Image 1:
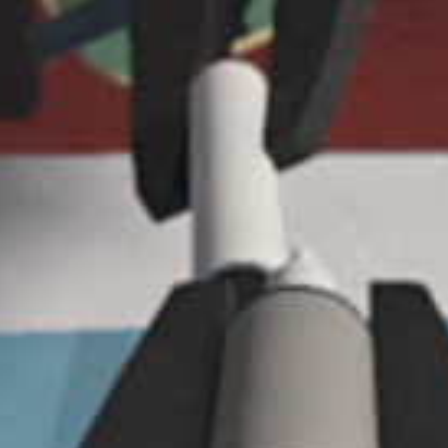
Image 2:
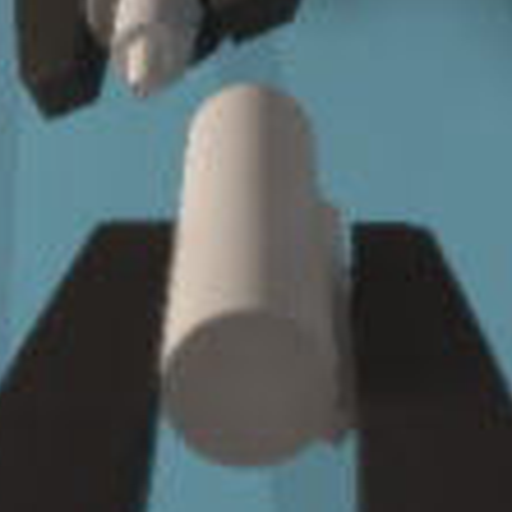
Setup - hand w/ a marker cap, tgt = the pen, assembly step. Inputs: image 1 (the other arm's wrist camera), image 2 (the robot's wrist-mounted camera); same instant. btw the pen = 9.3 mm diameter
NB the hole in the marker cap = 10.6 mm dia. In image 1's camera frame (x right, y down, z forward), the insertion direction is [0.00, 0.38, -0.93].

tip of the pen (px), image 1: (301, 256)
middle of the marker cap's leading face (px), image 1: (240, 295)
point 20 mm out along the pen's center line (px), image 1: (304, 177)
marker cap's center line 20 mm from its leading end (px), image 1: (234, 198)
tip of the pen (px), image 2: (144, 89)
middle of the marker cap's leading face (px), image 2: (252, 142)
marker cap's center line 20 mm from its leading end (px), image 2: (250, 227)
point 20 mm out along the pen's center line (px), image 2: (122, 202)
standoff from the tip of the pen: 0.0034 m
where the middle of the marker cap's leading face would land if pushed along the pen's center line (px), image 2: (253, 125)
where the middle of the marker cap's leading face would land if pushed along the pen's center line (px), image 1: (238, 310)
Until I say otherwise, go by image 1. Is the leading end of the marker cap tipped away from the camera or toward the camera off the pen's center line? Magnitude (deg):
8° away
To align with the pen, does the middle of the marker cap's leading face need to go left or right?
right
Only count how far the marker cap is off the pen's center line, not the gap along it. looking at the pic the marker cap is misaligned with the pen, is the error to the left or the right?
to the left
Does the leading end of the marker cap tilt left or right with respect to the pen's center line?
right
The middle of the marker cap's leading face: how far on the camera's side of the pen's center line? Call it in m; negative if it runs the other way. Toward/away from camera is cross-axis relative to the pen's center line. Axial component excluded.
-0.0092
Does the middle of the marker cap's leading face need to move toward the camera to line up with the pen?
yes
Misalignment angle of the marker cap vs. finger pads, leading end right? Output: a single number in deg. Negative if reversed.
+2
